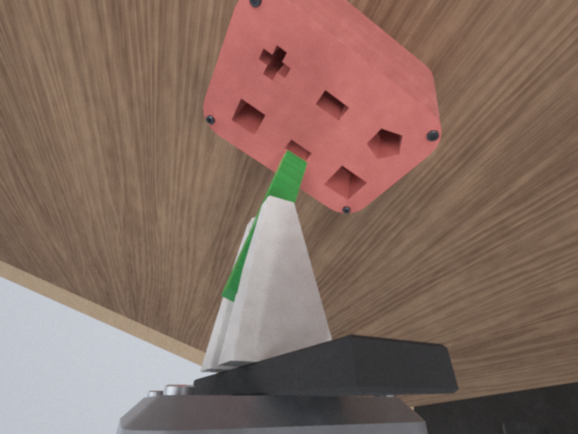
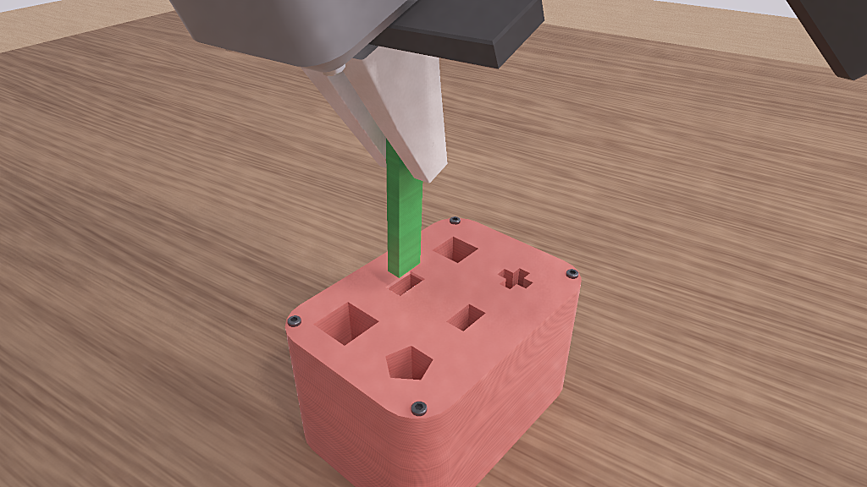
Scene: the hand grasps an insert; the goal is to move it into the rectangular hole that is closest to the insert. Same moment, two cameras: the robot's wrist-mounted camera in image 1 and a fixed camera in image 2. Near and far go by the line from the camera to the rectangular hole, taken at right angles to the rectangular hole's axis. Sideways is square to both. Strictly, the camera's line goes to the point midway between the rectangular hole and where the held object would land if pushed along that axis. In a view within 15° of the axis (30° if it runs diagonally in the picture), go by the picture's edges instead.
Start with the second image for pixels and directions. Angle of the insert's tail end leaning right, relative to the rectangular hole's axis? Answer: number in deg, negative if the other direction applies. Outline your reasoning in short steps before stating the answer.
Tip at [404, 267]
30 mm back along its center line: [404, 191]
If it were straight, that would be at [401, 186]
The difference has a component of 2.9 px right
At about 3.35 px/mm, that's 2.9 / 3.35 = 0.9 mm
Its tail end leans asin(0.9 / 30) = 2° that way, so its tip points left
Answer: 2
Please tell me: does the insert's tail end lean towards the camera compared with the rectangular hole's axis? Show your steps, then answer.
If it were straight, the insert would be seen about 54° from end-on
It's seen about 49° from end-on
Its tail end leans 54 - 49 = 5° towards the camera, so its tip points away from the camera
Answer: Yes
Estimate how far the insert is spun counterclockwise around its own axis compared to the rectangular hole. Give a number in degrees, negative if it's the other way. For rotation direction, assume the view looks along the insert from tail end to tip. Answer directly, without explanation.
1
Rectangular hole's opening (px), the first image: [298, 151]
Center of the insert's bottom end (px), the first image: [294, 160]
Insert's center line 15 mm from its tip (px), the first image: [287, 179]
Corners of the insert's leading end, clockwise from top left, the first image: [287, 149], [307, 162], [301, 170], [281, 158]
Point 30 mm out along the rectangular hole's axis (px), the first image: [278, 193]
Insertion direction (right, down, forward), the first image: [0.29, -0.69, 0.67]
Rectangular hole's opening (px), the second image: [405, 283]
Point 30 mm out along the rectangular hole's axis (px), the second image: [402, 206]
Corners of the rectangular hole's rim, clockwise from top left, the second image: [387, 287], [410, 272], [422, 279], [400, 294]
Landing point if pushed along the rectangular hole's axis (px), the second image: [404, 283]
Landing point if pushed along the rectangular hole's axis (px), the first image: [298, 152]
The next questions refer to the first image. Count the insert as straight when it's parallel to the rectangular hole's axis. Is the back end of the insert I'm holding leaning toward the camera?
Yes.
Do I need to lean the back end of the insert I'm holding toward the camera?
No.
